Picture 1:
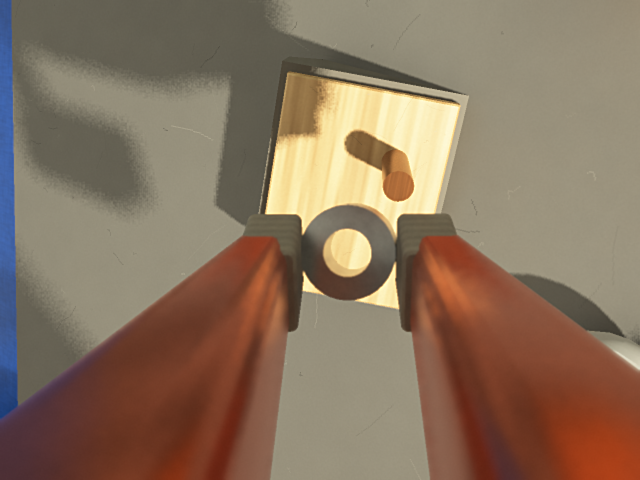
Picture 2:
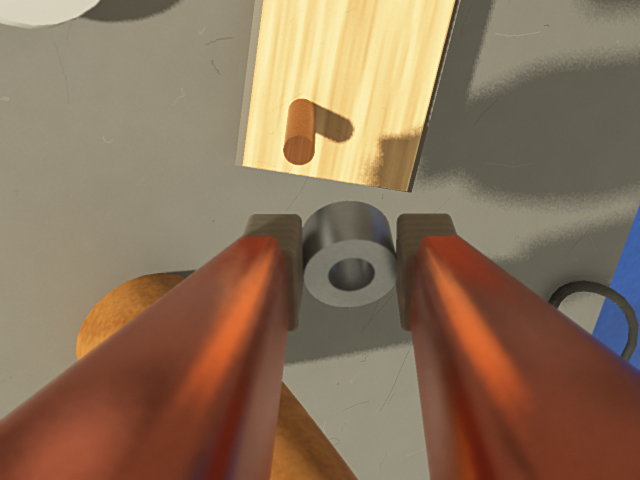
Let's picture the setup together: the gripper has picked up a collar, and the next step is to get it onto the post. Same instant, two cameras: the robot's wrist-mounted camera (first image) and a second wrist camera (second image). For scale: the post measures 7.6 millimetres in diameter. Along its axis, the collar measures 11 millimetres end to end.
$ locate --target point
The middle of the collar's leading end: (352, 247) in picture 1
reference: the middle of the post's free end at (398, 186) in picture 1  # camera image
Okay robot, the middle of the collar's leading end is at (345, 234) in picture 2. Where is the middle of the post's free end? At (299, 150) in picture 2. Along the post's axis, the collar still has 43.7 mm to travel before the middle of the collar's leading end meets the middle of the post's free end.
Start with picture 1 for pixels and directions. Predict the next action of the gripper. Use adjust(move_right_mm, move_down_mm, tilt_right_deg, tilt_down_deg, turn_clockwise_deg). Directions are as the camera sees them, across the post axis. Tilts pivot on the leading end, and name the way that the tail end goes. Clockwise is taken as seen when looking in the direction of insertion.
adjust(9.9, -1.1, 4, 13, 0)
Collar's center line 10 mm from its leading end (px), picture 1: (347, 252)
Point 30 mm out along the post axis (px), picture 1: (403, 221)
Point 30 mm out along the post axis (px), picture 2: (294, 207)
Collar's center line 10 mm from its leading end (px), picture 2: (351, 272)
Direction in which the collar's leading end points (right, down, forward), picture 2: [-0.07, -0.67, 0.74]
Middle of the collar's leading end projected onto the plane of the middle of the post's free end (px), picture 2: (340, 146)
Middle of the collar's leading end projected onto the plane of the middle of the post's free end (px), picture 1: (357, 190)
